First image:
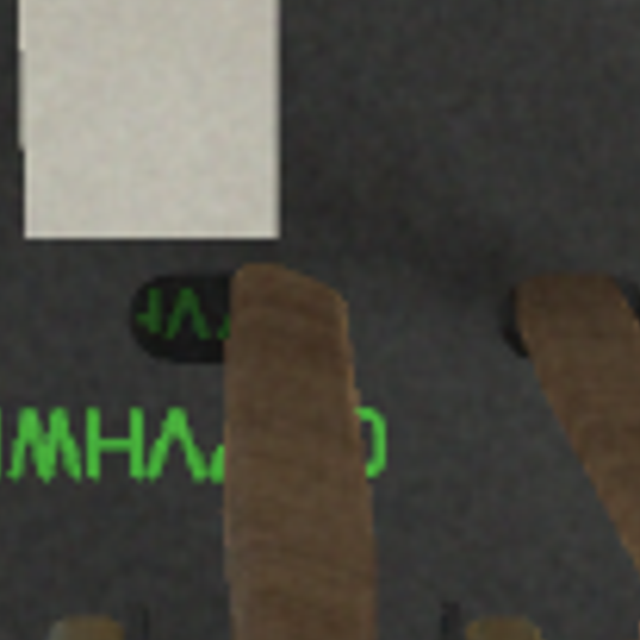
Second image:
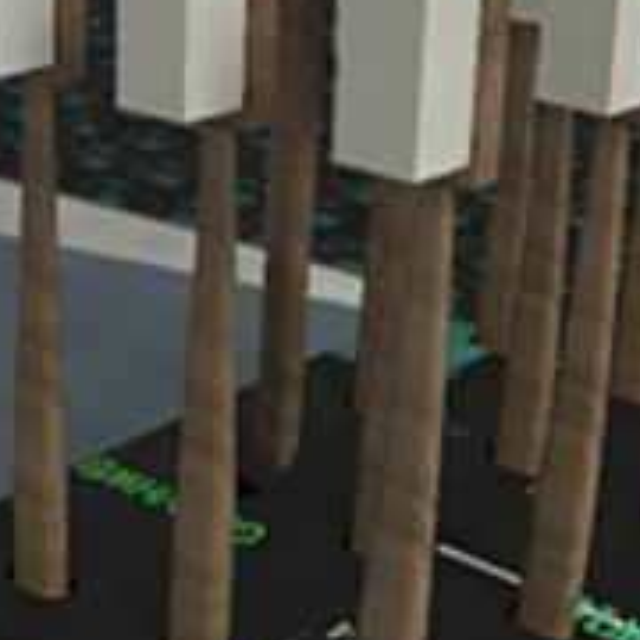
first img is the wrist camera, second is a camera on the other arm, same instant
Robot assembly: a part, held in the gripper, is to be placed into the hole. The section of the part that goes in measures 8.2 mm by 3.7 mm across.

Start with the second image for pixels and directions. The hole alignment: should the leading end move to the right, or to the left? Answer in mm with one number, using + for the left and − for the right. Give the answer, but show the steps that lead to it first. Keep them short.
Leading end at [274, 463], hole at [225, 483]
Gap along the axis ≈ 4.1 mm
Pushed straight in, it lands at [273, 489]
Its miss has a component of 47.4 px to the right
Scale that way ≈ 6.91 px/mm
Offset = 47.4 / 6.91 = 6.9 mm
Final answer: 6.9
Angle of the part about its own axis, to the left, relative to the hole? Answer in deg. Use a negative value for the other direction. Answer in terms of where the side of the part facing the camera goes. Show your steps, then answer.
Across its leading end, its midline runs from [268, 465] to [281, 462]
Matched to the hole, that would run from [269, 466] to [279, 461]
So it's rolled about 20° to the left
Final answer: 20
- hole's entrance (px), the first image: [203, 318]
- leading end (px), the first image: [287, 285]
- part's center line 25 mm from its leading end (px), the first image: [292, 388]
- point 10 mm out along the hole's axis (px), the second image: [229, 420]
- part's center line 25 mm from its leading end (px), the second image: [284, 298]
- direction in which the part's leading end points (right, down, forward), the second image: [0.02, 0.88, 0.47]
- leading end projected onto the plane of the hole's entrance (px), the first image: [286, 271]
